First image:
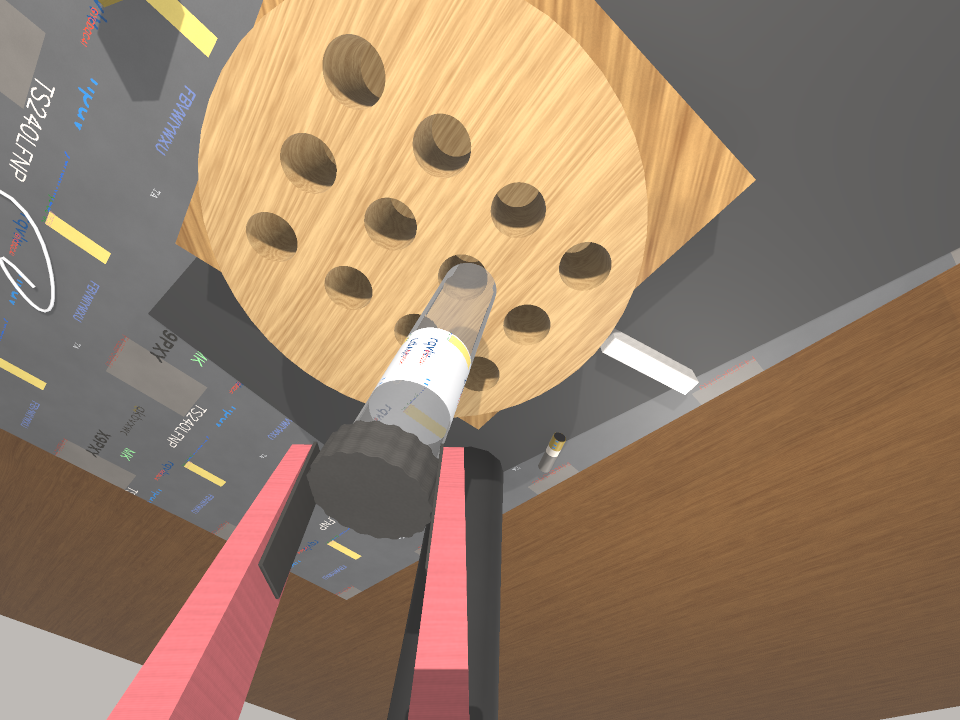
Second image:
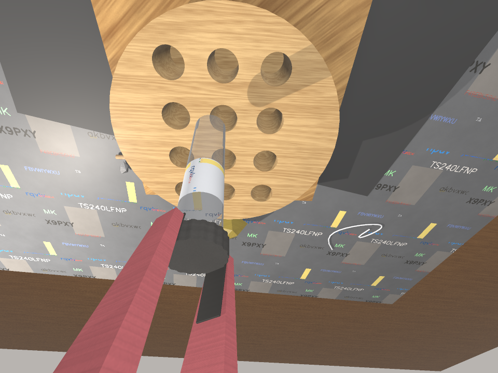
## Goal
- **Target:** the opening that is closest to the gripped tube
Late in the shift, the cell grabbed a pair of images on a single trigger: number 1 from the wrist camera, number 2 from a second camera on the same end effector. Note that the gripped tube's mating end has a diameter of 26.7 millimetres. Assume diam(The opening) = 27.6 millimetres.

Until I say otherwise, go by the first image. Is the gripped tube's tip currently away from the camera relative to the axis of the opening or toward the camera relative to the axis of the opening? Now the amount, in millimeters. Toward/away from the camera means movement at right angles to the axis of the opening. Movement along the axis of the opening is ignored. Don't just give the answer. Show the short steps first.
The first image: tip at (470, 287), opening at (462, 278)
The second image: tip at (210, 128), opening at (223, 118)
Let g be the gap along the axis, d the offset away from the first image's camera, and s the offset to the right in the first image
s ≈ 4.8 mm
In the first image it looks 3.7 mm out along the axis: 0.42 g + 0.91 d - 0.02 s = 3.7
In the second image it looks 10.8 mm out along the axis: 0.37 g - 0.58 d - 0.73 s = 10.8
Solving: g = 26.2 mm, d = -7.9 mm
=> 7.9 mm toward
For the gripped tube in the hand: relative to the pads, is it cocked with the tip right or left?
right
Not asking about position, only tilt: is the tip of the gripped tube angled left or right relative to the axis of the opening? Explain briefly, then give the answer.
Tip at (470, 287)
50 mm back along its center line: (445, 340)
If it were straight, that would be at (459, 342)
The difference has a component of 14.6 px left
At about 2.51 px/mm, that's 14.6 / 2.51 = 5.8 mm
Its back end leans asin(5.8 / 50) = 7° that way, so its tip points right
=> right
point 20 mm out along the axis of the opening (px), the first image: (458, 294)
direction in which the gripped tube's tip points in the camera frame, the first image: [0.18, -0.55, 0.81]
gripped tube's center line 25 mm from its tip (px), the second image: (208, 143)
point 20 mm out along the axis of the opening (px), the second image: (221, 126)
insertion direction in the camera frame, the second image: [-0.01, -0.61, 0.79]
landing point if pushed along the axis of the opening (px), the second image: (214, 117)
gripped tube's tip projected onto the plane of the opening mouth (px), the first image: (474, 266)
